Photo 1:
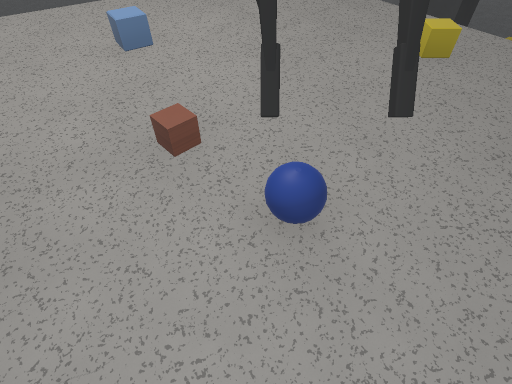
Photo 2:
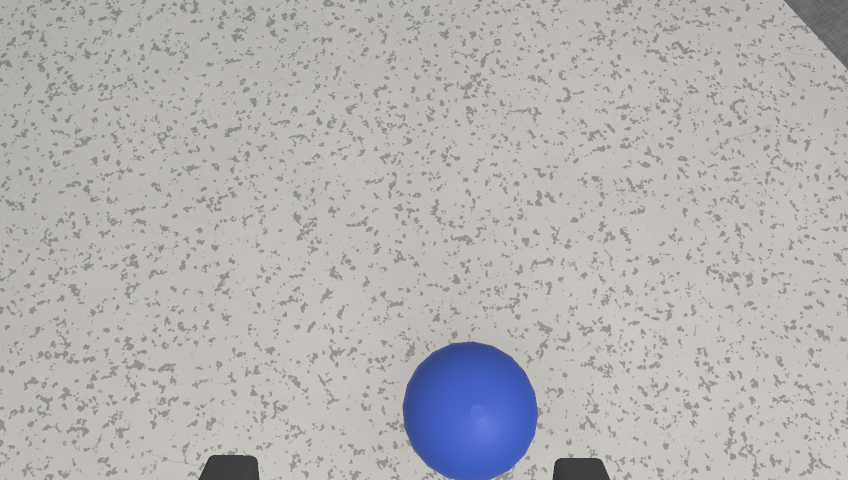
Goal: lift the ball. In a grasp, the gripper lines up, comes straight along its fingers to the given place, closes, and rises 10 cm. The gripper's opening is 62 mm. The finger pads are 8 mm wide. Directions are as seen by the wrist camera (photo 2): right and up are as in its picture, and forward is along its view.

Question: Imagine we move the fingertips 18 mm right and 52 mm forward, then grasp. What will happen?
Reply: It's held firmly, and lifts cleanly.

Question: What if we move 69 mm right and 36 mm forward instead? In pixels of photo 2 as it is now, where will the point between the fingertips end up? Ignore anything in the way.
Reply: (663, 422)

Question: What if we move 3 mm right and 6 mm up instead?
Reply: (421, 447)
